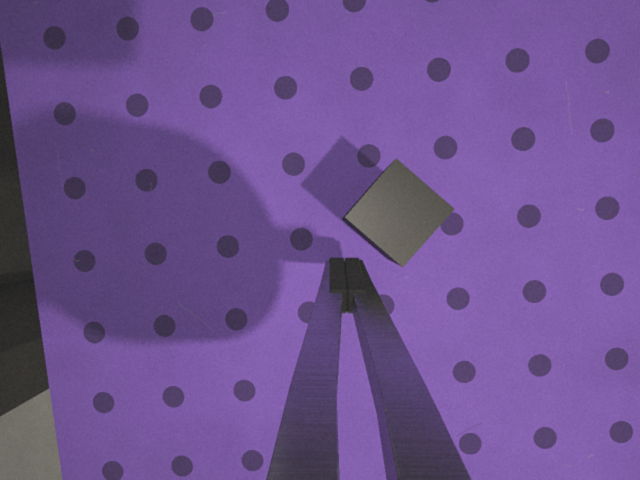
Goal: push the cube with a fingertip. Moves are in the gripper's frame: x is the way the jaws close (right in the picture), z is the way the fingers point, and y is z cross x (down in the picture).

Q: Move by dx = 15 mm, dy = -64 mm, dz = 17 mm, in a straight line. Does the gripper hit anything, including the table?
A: Yes.
